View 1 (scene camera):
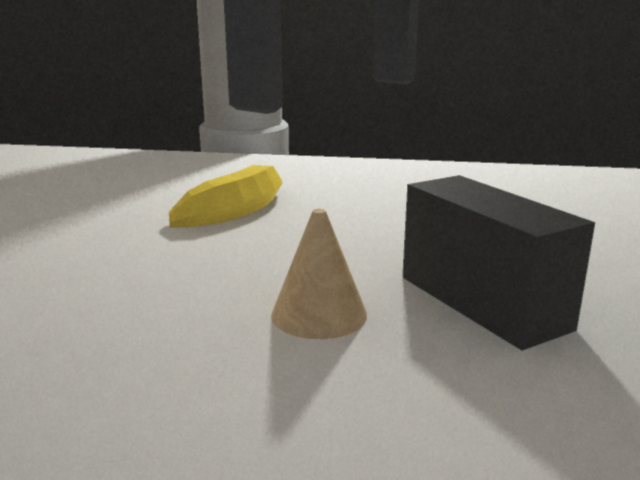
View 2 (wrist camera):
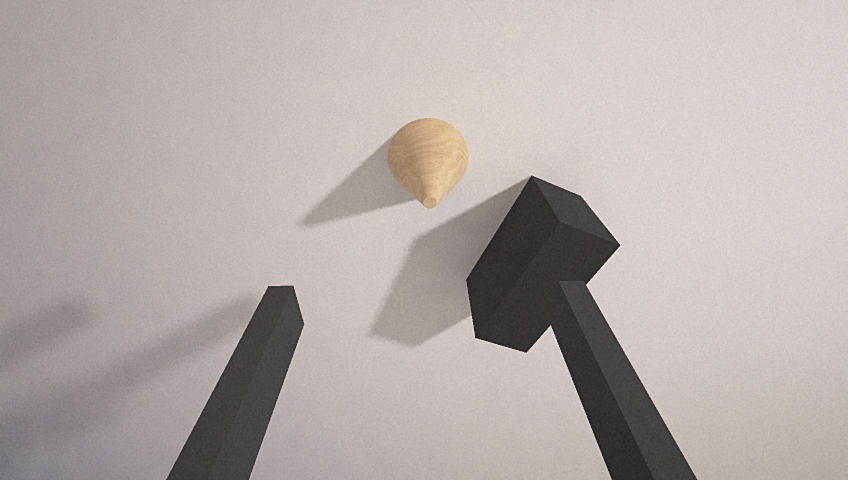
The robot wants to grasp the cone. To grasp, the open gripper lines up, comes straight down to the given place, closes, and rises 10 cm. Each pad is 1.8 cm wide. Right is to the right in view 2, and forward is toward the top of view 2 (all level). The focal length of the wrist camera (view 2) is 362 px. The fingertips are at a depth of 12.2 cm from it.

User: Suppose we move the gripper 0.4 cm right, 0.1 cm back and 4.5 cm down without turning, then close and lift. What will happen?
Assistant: The fingers miss it, and close on air.

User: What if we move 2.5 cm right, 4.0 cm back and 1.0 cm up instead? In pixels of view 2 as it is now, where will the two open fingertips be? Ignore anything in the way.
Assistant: [380, 397] and [605, 394]

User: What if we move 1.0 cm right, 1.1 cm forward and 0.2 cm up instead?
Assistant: [325, 280] and [593, 276]

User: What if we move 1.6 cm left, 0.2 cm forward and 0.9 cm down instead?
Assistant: [262, 280] and [500, 276]

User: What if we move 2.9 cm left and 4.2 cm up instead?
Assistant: [130, 425] and [482, 419]

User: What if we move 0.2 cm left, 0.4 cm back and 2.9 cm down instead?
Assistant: [317, 260] and [524, 257]

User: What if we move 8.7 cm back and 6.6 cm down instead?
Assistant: [356, 330] and [492, 328]

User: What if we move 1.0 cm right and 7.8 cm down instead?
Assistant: [361, 196] and [525, 193]

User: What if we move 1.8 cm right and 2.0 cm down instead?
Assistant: [361, 265] and [582, 261]
